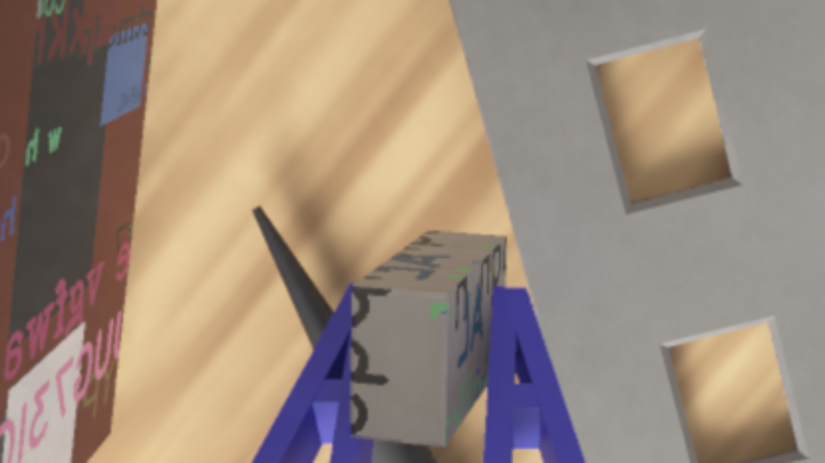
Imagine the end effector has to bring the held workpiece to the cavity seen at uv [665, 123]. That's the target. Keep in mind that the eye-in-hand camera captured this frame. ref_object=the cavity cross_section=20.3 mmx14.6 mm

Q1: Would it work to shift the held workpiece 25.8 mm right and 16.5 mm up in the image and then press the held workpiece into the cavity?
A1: No. Tilt the held workpiece's rear end 10 degrees right and 4 degrees down in the image, pivoting on its tip. Twist it 16 degrees counterclockwise, as seen from its rear end. Then make that move, and slide it straight in.

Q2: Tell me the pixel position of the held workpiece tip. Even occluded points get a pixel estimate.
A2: (466, 295)

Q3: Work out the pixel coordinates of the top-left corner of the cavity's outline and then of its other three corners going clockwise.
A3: (595, 65), (699, 38), (733, 179), (631, 205)

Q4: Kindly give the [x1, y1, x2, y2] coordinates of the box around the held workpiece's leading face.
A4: [430, 233, 504, 356]

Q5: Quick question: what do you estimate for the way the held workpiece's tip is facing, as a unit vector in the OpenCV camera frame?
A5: [0.18, -0.11, 0.98]

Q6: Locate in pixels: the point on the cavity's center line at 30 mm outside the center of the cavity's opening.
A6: (690, 173)

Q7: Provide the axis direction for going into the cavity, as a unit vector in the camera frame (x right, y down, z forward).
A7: [0.00, -0.18, 0.98]

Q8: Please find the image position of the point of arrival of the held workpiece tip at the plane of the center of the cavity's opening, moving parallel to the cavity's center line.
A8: (478, 238)
